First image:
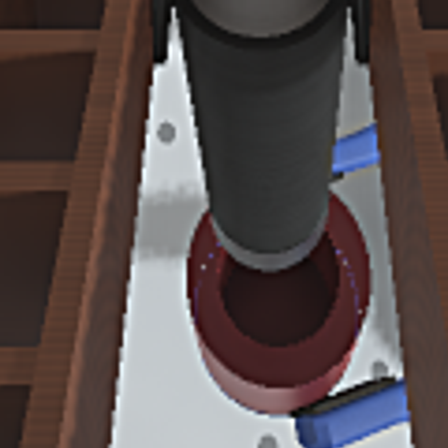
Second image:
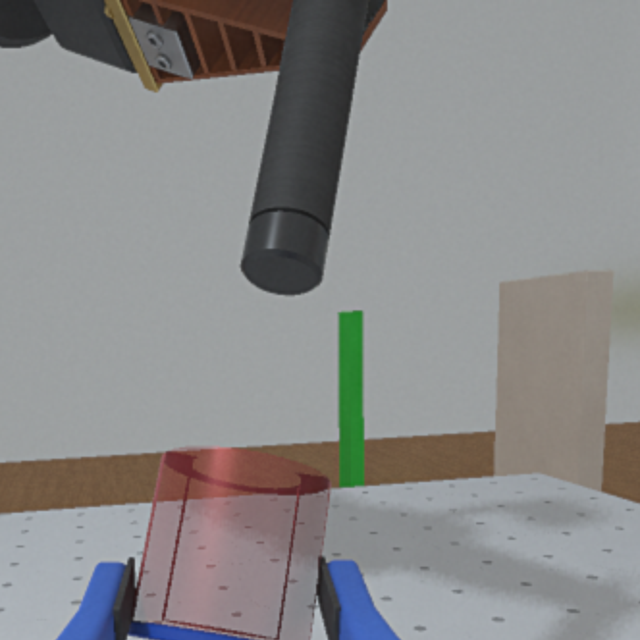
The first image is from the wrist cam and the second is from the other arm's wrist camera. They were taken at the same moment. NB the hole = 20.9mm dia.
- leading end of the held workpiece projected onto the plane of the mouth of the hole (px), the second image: (248, 475)

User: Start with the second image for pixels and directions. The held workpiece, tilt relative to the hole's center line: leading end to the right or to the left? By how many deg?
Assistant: left, 1.0°

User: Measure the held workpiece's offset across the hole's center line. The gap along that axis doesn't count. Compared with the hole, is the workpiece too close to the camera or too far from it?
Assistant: Too far

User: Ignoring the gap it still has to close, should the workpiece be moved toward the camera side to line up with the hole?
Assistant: Yes
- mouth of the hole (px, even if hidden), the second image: (245, 472)
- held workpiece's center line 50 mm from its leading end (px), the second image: (317, 76)
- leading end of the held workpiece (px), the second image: (280, 276)
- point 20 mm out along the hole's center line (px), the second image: (262, 373)
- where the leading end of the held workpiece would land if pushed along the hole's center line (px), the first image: (267, 272)
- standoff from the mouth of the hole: 41.9 mm
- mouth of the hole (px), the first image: (278, 272)
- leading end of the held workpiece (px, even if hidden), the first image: (268, 202)
